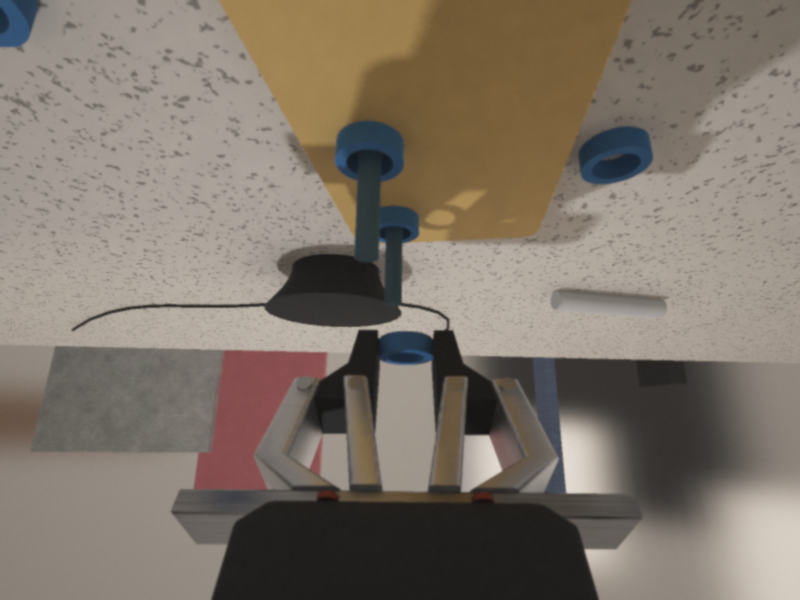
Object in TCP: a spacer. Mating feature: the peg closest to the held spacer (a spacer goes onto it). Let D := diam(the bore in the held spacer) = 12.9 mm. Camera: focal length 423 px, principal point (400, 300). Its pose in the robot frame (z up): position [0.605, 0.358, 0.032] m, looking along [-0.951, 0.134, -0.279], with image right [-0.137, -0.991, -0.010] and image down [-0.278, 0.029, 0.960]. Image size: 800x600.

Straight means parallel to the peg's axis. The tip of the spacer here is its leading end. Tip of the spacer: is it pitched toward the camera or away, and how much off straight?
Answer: Away, 7°
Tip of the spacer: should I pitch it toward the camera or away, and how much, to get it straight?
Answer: Toward, 7°
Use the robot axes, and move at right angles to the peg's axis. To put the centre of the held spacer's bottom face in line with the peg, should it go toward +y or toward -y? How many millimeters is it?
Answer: 4.4 mm +y
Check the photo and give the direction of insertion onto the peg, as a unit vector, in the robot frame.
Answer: [0.00, 0.00, -1.00]
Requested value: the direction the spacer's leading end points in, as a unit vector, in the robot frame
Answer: [-0.13, 0.02, -0.99]
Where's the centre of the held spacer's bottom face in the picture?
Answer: (405, 339)
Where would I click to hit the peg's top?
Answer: (393, 304)
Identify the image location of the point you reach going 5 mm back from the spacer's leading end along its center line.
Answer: (405, 353)
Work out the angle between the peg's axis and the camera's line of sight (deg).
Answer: 74
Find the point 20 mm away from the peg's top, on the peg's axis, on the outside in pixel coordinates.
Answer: (392, 360)
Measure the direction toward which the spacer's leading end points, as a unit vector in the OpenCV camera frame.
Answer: [0.01, -0.92, 0.40]
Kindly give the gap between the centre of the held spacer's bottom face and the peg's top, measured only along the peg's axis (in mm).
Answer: 12.3
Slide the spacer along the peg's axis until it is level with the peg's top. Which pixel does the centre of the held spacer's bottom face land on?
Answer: (406, 305)
